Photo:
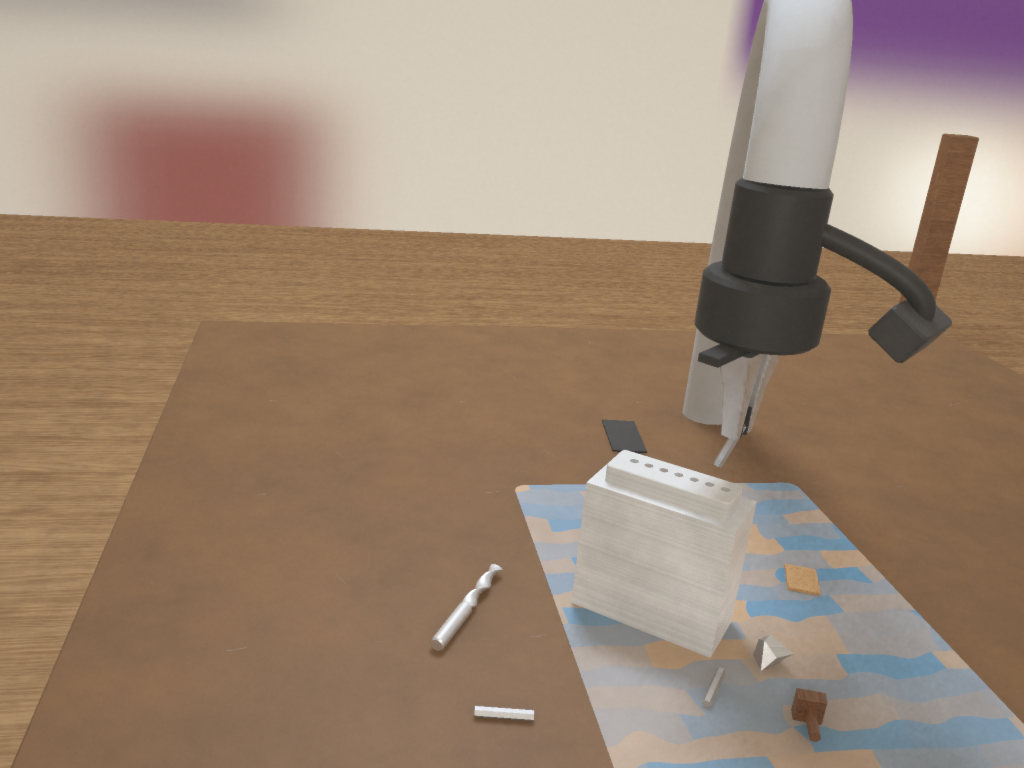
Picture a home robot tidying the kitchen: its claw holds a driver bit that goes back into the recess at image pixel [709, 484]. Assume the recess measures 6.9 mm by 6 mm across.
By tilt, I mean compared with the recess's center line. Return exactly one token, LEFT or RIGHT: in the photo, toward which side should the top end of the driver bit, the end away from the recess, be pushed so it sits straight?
LEFT

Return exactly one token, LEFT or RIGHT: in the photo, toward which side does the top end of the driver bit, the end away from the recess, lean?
RIGHT

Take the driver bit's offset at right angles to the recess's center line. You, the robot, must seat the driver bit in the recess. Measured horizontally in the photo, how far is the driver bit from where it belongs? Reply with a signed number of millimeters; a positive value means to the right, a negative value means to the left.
+3 mm

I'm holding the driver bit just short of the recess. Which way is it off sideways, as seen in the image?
Right.

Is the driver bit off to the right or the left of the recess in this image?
The right

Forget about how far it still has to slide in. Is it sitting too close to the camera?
No

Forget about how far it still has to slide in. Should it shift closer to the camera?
Yes
